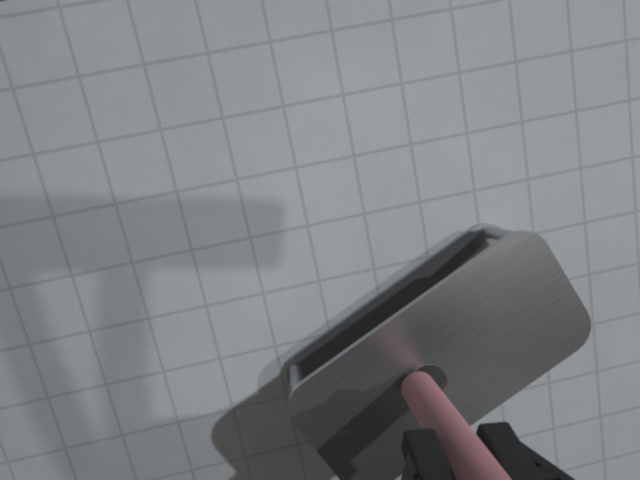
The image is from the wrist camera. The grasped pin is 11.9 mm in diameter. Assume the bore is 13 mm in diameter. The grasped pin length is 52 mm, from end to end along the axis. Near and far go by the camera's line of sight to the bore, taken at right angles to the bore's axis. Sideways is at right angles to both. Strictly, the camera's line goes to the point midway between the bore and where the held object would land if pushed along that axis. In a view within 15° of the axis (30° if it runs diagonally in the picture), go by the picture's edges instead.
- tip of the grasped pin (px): (417, 387)
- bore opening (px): (428, 382)
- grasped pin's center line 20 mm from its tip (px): (442, 423)
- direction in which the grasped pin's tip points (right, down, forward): [-0.09, -0.15, 0.98]
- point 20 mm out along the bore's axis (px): (454, 416)
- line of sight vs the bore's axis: 36°
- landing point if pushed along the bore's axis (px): (415, 384)
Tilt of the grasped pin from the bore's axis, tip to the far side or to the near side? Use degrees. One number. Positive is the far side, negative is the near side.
0
